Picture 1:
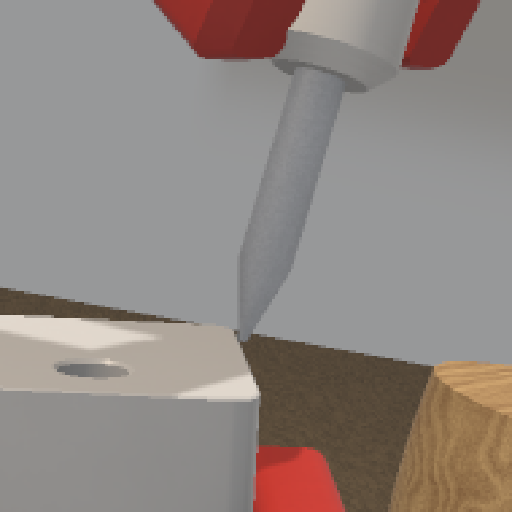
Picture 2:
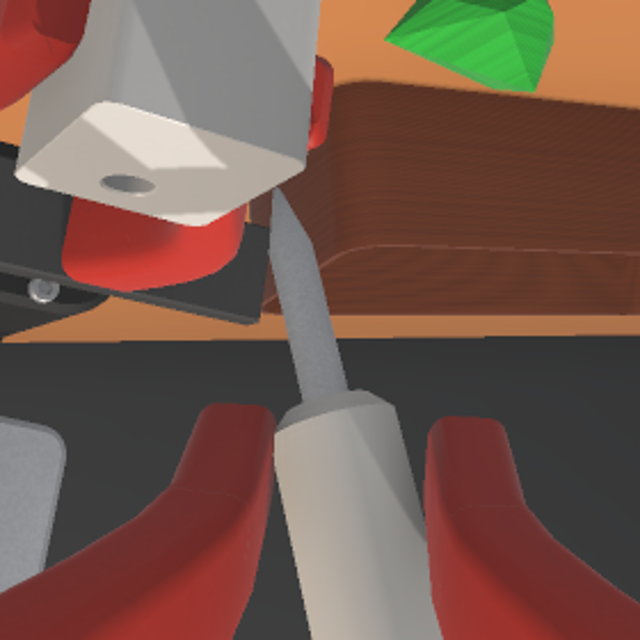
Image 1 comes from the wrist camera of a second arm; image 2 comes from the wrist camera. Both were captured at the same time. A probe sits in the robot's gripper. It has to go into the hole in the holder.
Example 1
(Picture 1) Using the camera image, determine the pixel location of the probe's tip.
(241, 341)
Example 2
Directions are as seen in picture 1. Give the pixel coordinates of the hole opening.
(93, 368)
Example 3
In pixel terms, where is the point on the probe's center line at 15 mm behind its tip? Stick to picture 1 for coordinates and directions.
(293, 168)
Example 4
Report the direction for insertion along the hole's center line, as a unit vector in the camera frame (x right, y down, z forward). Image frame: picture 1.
[-0.05, 1.00, 0.04]
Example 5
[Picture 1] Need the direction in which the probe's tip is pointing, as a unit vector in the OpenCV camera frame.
[-0.30, 0.94, -0.14]
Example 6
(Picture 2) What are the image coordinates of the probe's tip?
(276, 189)
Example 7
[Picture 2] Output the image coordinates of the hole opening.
(128, 186)
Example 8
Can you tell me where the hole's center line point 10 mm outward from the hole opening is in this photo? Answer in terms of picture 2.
(114, 276)
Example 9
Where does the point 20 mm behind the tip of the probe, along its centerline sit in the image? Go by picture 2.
(320, 372)
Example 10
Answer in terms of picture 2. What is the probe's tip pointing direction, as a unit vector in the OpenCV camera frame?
[-0.26, -0.88, 0.39]
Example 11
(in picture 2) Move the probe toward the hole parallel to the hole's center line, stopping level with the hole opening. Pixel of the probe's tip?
(276, 186)
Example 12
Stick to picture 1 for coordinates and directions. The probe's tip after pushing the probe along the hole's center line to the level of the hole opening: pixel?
(241, 344)
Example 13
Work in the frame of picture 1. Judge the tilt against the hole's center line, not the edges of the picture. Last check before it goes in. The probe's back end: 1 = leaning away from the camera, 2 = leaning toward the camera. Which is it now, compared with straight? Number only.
1
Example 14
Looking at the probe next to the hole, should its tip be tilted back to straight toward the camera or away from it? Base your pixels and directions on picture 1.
Its tip should be tilted back away from the camera.
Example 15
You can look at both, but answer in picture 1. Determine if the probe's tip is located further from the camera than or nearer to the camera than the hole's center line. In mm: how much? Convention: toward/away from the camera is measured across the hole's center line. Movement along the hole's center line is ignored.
11.2 mm further
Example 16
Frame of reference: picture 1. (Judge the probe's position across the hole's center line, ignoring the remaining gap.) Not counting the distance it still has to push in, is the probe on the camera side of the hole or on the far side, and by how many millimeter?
On the far side, 11.2 mm.
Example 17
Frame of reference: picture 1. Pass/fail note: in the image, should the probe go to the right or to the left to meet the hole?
To the left
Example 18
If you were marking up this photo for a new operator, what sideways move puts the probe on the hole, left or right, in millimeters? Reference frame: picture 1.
Left, 11.5 mm
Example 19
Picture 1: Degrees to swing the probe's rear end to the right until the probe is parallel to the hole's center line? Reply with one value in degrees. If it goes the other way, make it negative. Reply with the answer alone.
-14
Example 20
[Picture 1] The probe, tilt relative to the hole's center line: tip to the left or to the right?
left
